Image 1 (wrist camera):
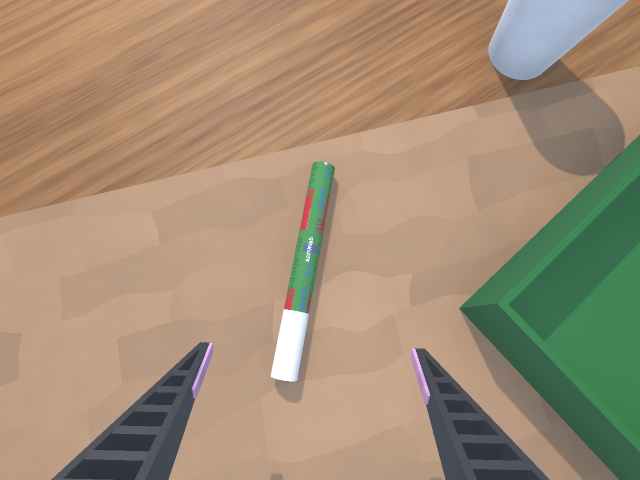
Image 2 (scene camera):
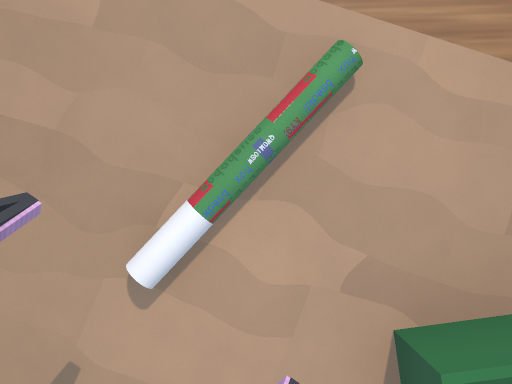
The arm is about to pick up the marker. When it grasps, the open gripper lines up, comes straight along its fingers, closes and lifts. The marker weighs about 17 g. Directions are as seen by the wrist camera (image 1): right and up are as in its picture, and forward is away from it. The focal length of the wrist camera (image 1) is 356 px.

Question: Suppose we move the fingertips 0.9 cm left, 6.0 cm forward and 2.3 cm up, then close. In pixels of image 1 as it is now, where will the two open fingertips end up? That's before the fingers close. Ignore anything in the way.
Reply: (229, 278) and (370, 282)

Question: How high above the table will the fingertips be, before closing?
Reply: 2.5 cm

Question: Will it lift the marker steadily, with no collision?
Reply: No.
